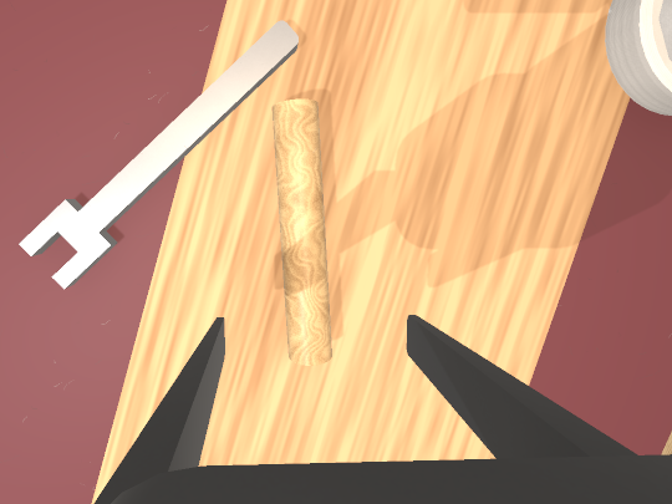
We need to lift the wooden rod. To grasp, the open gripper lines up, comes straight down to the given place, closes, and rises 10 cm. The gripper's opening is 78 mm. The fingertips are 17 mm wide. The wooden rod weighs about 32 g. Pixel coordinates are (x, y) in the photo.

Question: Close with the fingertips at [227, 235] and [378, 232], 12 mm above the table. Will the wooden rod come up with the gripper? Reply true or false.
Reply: true
